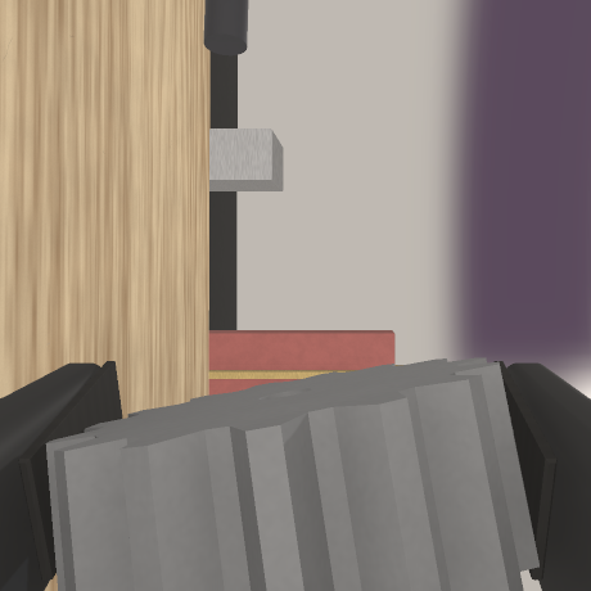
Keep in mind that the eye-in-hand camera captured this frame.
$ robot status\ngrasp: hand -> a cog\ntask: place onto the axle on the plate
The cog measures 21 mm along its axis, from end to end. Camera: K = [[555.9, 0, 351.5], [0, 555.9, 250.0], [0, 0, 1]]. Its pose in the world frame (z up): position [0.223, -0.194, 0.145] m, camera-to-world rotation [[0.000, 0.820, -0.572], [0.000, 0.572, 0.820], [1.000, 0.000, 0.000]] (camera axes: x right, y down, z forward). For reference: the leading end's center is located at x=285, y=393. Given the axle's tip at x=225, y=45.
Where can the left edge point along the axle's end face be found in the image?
x=203, y=43
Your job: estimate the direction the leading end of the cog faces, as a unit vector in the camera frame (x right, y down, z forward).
[-0.16, -0.98, 0.14]
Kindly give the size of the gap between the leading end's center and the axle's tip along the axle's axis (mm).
47.2
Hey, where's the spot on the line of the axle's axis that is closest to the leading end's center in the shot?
x=213, y=392
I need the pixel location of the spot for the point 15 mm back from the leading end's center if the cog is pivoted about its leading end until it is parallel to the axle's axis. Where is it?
x=283, y=522
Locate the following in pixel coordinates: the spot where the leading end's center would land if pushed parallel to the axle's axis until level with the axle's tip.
x=291, y=38
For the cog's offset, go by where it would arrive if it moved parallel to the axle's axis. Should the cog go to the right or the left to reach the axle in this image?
The left
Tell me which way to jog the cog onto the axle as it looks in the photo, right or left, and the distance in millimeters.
Left, 8.9 millimeters
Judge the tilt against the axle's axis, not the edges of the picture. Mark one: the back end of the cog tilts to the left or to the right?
right
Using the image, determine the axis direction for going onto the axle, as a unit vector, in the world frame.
[-0.90, -0.45, 0.00]
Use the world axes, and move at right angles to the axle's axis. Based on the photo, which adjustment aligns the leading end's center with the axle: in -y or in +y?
+y
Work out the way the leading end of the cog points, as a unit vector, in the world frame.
[-0.88, -0.44, -0.16]
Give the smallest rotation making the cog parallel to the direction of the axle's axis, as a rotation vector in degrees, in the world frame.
[-4, 8, 0]
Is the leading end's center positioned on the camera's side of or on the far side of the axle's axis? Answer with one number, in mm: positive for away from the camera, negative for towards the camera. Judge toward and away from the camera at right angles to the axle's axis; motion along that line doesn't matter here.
-3.4
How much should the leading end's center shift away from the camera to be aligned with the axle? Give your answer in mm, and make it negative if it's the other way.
3.4
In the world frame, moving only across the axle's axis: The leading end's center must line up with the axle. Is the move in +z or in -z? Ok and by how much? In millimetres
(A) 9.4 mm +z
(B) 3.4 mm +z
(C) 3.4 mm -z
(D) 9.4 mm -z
D
